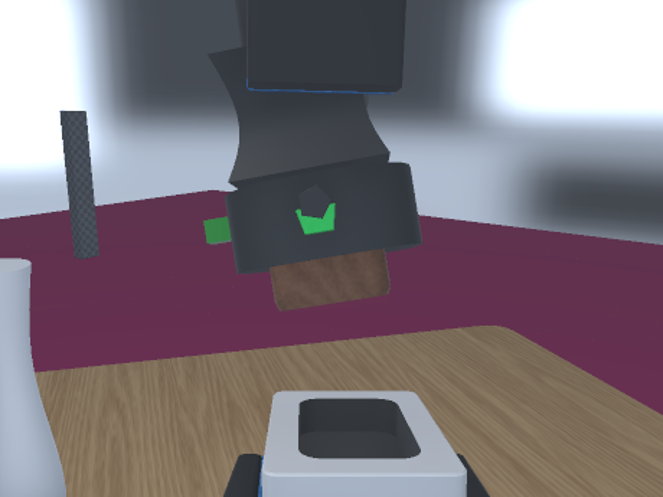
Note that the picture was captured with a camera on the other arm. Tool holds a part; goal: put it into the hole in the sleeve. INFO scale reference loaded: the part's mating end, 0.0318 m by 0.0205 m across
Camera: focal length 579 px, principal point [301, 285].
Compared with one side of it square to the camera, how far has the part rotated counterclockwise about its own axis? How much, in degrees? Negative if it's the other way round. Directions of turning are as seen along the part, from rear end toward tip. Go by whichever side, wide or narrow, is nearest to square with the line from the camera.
-3
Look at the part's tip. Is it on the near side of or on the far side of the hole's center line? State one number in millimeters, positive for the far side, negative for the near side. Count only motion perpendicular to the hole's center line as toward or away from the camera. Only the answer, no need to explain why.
0.7
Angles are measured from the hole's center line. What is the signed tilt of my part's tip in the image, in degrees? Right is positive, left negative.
10°
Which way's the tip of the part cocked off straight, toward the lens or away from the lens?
Toward
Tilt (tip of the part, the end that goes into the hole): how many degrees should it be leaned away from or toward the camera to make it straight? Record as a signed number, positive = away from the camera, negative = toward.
6°
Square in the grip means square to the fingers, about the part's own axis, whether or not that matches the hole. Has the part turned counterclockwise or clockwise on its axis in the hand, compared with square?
clockwise
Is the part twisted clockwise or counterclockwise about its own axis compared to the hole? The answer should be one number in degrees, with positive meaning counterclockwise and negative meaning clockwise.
-6
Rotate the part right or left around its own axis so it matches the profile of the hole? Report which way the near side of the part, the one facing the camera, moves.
right
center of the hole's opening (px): [353, 424]
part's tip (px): [336, 299]
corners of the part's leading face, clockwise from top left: [276, 312], [297, 302], [383, 288], [389, 294]
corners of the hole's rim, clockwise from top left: [298, 398], [394, 398], [425, 458], [298, 458]
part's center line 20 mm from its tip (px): [320, 198]
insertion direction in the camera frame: [0.00, 0.99, 0.12]
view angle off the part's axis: 88°
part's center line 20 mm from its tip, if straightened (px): [337, 196]
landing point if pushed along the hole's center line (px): [335, 422]
